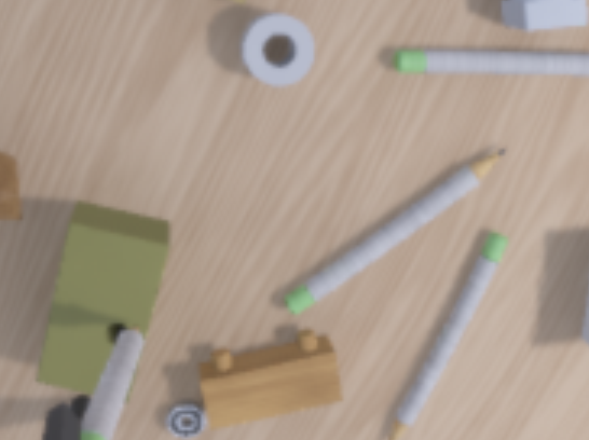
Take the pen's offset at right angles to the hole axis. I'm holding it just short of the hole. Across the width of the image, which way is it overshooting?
To the right.
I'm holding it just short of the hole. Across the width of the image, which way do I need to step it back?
To the left.
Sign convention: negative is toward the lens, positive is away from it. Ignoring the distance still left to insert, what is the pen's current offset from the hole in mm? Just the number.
-5.6
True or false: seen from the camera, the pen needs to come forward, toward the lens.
False
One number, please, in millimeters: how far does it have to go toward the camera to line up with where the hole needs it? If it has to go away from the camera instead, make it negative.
-5.6 mm
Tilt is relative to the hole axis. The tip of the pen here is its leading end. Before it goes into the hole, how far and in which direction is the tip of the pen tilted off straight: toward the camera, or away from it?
7° away from the camera
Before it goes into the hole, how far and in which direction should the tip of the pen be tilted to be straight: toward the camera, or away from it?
7° toward the camera
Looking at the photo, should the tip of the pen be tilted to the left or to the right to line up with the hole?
To the left.
